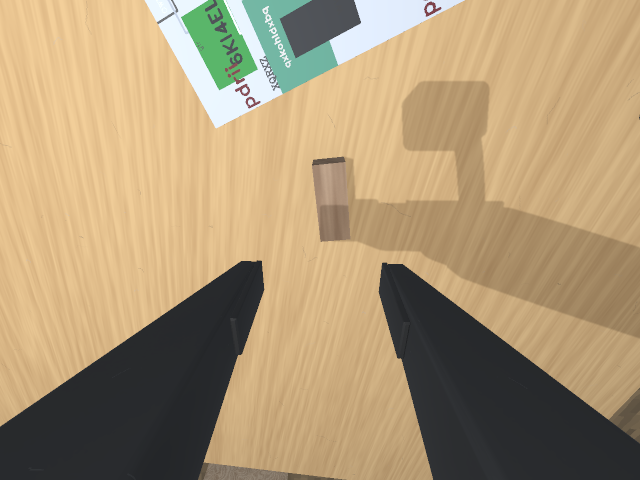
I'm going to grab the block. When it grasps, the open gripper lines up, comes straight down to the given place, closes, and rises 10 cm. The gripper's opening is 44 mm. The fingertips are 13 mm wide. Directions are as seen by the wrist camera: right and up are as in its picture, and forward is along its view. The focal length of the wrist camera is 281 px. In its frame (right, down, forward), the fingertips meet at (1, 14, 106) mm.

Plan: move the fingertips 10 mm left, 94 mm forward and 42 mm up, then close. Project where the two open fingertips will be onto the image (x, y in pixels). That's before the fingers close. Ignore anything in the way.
(276, 200) and (337, 201)

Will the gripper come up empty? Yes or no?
Yes
